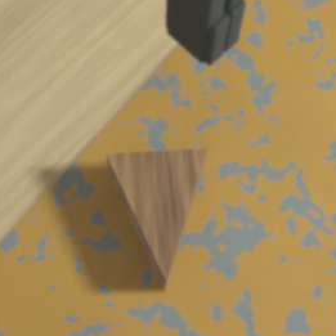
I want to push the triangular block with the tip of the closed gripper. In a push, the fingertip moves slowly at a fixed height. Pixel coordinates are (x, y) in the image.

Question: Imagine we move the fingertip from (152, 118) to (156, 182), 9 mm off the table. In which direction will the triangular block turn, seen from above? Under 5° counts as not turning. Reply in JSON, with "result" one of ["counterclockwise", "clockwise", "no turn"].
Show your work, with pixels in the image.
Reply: In the image, it goes mostly down.
The center of mass is at (159, 200).
The push's line passes through the center of mass.
Pushing down, through the center of mass, slides it with almost no turn.
Answer: {"result": "no turn"}
